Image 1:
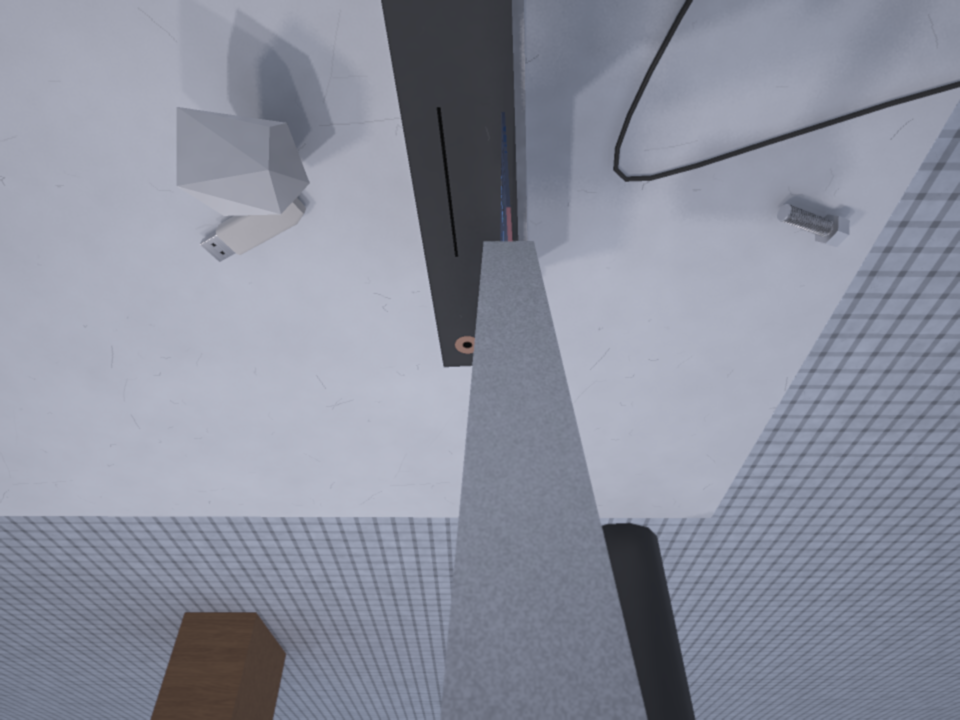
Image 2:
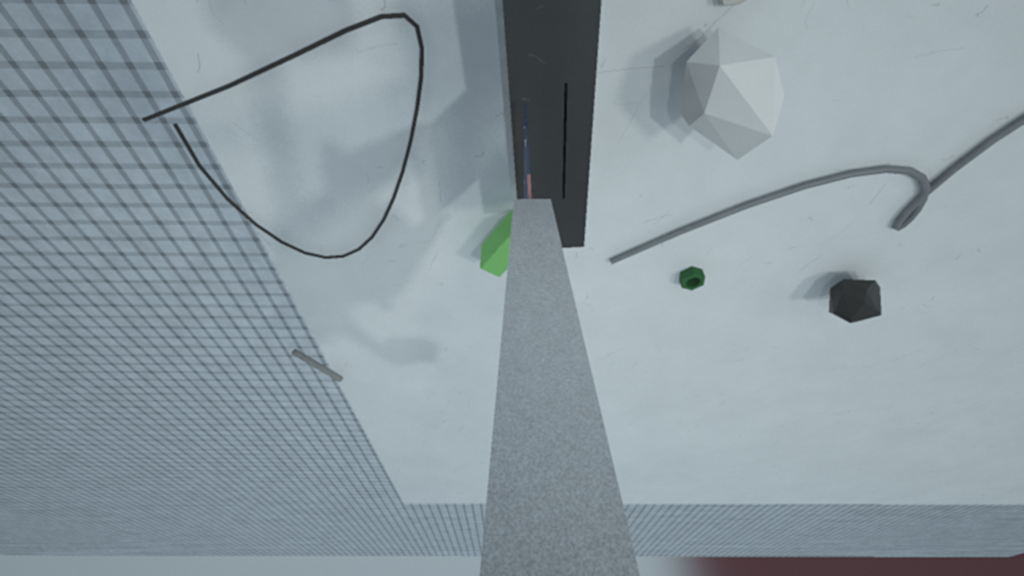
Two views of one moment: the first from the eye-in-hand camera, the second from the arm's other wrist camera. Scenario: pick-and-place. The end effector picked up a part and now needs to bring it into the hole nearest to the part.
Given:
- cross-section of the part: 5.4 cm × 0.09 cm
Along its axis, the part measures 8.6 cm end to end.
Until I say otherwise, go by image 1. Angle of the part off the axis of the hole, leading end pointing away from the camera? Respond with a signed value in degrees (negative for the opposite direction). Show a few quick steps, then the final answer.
If it were straight, the part would be seen about 33° from end-on
It's seen about 33° from end-on
Its tail end leans 33 - 33 = 0°
Answer: 0
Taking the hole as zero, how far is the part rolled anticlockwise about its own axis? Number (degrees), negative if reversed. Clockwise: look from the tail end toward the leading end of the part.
-3
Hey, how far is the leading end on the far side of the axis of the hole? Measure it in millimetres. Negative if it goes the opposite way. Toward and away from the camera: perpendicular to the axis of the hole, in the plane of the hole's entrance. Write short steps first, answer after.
Image 1: leading end at (502, 197), hole at (448, 189)
Image 2: leading end at (525, 166), hole at (564, 146)
Let g be the gap along the axis, d the offset away from image 1's camera, and s the offset to the right in image 1
s ≈ 16.9 mm
In image 1 it looks 0.9 mm out along the axis: 0.53 g + 0.84 d - 0.07 s = 0.9
In image 2 it looks 4.8 mm out along the axis: 0.52 g - 0.83 d - 0.2 s = 4.8
Solving: g = 9.8 mm, d = -3.7 mm
Answer: -3.7
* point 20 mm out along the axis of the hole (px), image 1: (446, 226)
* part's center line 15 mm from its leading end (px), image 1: (503, 226)
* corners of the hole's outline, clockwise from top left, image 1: (436, 110), (441, 110), (458, 254), (454, 254)
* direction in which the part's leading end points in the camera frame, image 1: [0.00, -0.74, 0.67]
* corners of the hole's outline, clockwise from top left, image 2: (564, 85), (567, 85), (564, 196), (562, 196)
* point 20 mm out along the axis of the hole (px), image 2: (568, 173)
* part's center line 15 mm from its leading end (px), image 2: (525, 188)
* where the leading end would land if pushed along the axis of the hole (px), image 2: (524, 154)
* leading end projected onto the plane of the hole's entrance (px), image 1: (501, 179)
